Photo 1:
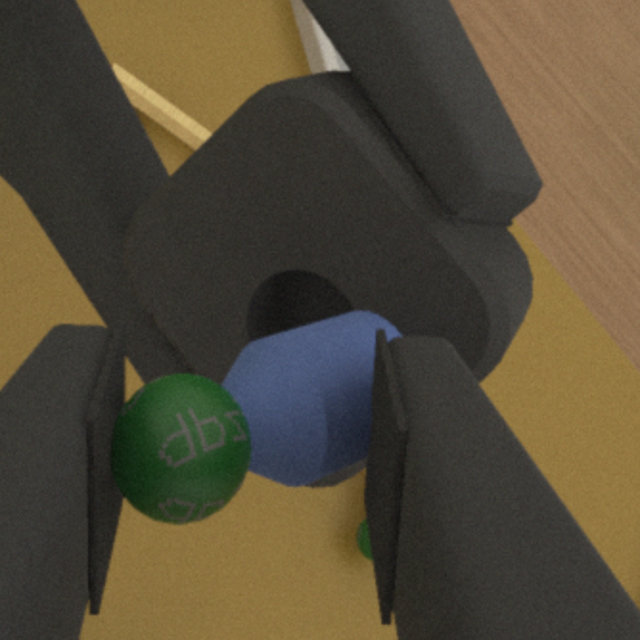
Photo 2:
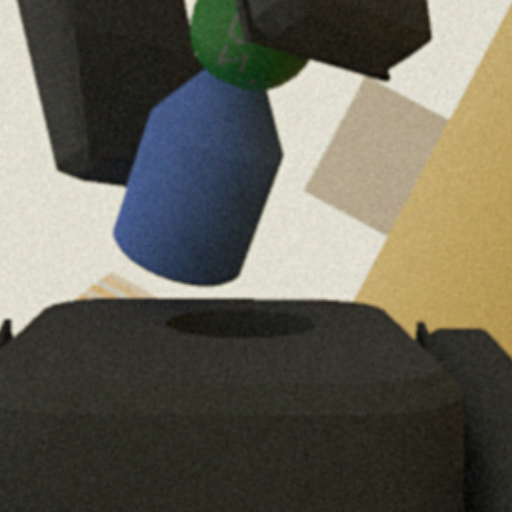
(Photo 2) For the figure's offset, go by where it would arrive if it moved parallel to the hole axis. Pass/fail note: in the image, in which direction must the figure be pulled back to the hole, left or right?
Right
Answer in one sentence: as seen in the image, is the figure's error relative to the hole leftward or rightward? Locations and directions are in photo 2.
Its error is leftward.
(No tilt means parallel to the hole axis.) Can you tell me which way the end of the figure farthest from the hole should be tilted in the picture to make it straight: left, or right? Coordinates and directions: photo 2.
Left
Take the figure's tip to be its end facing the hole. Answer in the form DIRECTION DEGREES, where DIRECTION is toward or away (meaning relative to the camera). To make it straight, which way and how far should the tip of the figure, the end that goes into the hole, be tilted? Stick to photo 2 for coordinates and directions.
toward 18
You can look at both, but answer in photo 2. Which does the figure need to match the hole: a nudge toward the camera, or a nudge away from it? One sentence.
It needs a nudge toward the camera.
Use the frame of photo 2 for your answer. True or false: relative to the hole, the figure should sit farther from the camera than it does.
False
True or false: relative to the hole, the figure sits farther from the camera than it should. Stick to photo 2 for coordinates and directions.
True
